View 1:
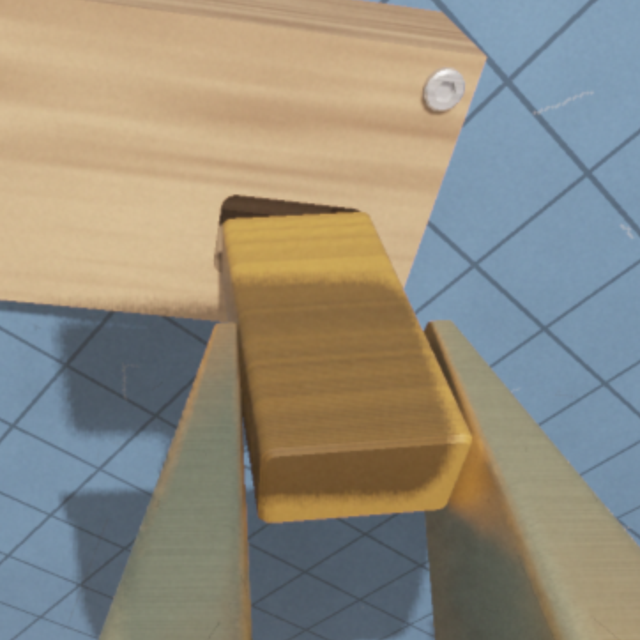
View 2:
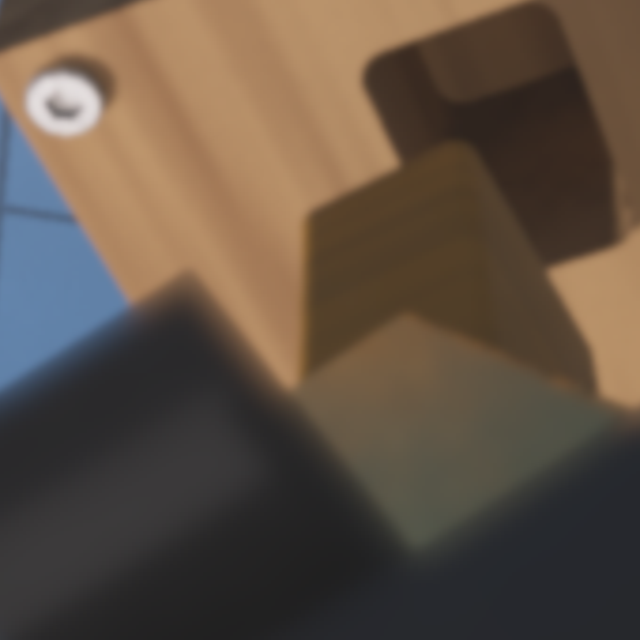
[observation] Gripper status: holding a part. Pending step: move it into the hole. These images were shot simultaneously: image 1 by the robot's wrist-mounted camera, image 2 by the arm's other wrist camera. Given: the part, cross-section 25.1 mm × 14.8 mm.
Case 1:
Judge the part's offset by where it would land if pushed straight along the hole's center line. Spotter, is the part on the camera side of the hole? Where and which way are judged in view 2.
No
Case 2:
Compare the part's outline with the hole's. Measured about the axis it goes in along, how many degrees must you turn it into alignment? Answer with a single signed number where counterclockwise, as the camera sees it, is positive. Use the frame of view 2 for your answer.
-8 degrees
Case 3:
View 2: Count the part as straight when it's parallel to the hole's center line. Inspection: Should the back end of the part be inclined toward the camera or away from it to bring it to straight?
The back end should be inclined 6° away from the camera.
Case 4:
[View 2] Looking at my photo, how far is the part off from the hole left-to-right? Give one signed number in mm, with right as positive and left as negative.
-5 mm
